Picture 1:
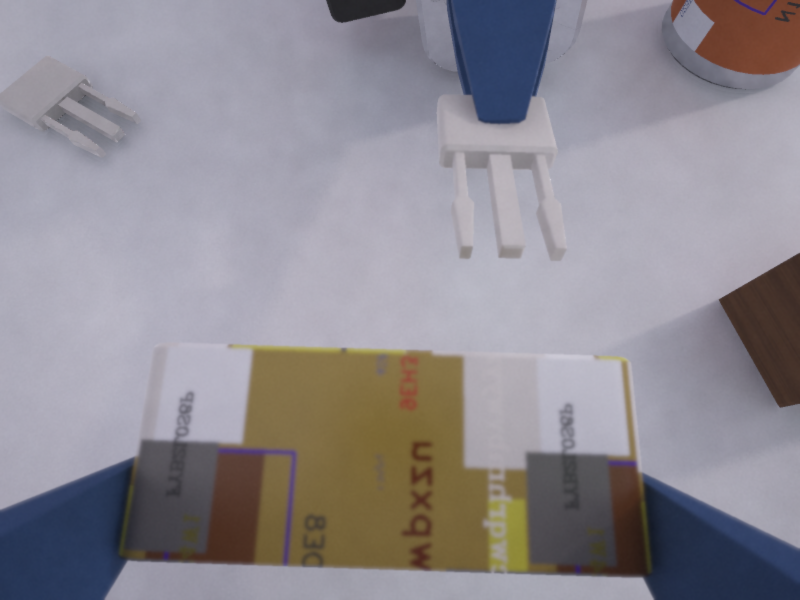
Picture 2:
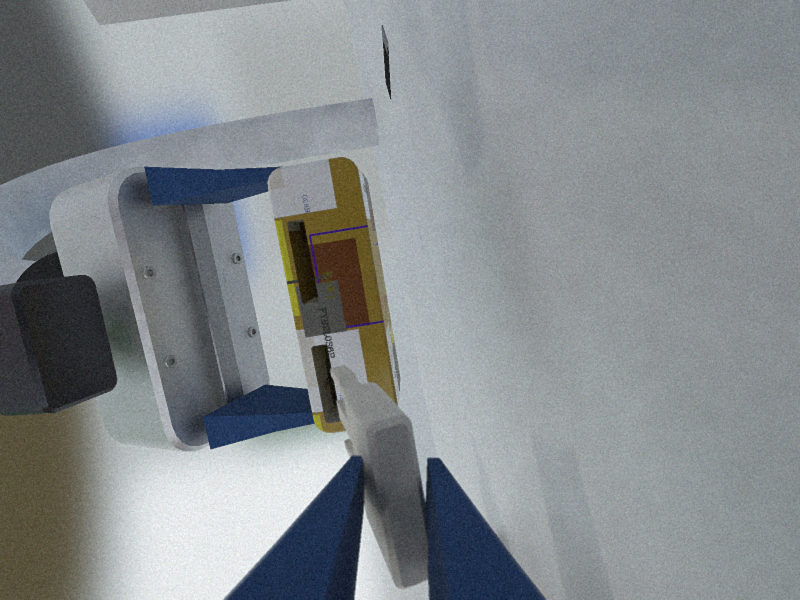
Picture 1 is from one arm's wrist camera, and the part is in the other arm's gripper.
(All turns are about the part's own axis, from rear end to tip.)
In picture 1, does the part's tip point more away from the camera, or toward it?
Toward
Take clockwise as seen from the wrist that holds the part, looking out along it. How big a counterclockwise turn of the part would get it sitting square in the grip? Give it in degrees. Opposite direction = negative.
-11.2
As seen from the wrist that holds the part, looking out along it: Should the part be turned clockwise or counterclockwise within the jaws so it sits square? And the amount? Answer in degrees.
11.2° clockwise
